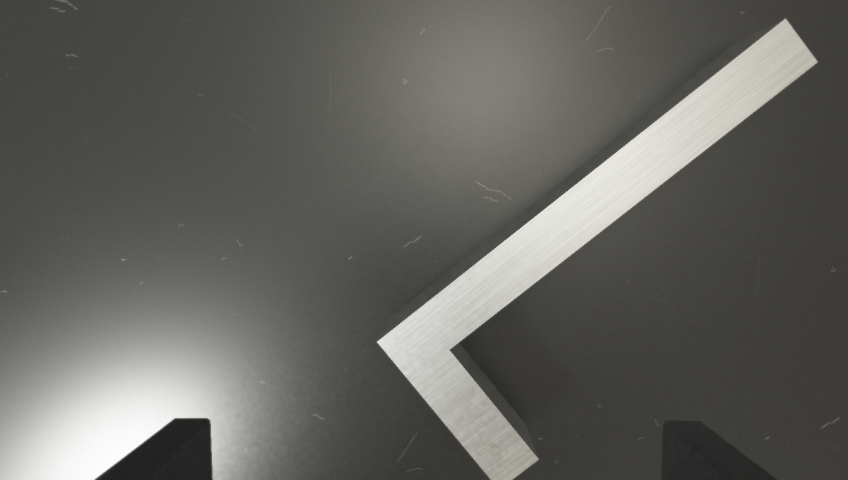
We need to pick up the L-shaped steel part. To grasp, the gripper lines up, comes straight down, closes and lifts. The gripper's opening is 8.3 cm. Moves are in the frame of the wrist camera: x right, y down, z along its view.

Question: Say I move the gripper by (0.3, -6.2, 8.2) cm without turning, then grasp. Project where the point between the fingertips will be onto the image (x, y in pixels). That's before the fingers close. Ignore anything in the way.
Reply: (439, 178)

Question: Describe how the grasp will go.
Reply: A finger hits the L-shaped steel part on the way in.

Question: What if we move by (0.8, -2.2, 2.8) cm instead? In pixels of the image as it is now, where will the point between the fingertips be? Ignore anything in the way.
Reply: (466, 329)

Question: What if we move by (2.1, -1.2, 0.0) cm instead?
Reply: (551, 405)

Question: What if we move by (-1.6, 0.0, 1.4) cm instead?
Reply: (359, 444)

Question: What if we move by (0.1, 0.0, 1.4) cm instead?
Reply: (440, 443)
